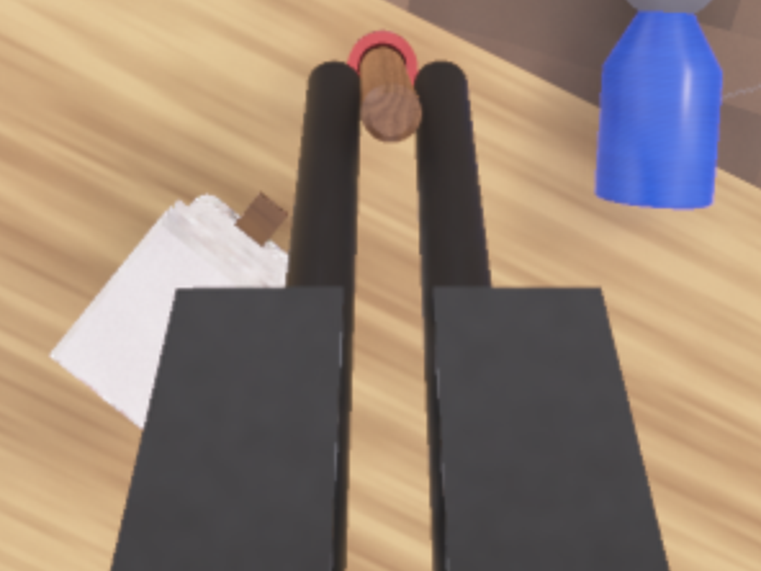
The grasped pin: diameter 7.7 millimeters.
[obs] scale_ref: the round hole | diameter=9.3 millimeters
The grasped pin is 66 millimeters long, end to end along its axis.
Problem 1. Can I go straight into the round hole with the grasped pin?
Not yet. Swing the grasped pin's back end 2.1 degrees toward the top of the picture, pivoting on its tip. Then push it straight in.
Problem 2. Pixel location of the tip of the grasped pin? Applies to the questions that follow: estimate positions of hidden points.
(382, 69)
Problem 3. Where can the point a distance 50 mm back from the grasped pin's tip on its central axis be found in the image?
(388, 100)
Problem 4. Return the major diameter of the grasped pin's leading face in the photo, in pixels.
31 px
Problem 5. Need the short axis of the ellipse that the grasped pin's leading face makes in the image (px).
31 px
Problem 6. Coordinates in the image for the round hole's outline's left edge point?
(357, 67)
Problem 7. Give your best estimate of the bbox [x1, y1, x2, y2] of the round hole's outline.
[357, 42, 407, 92]
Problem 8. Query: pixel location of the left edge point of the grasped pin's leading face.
(367, 69)
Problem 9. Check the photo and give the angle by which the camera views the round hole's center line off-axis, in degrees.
2.7 degrees
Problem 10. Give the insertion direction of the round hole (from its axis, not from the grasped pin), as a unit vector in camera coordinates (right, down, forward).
[0.00, -0.07, 1.00]
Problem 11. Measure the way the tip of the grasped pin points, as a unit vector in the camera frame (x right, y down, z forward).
[-0.01, -0.10, 0.99]
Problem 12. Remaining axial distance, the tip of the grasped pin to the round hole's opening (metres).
Hard to tell when looking along the axis: about 0.000 to 0.025 m. A look from the side would settle it.
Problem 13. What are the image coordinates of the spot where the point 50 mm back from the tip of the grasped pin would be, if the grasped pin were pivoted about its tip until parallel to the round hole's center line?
(384, 86)
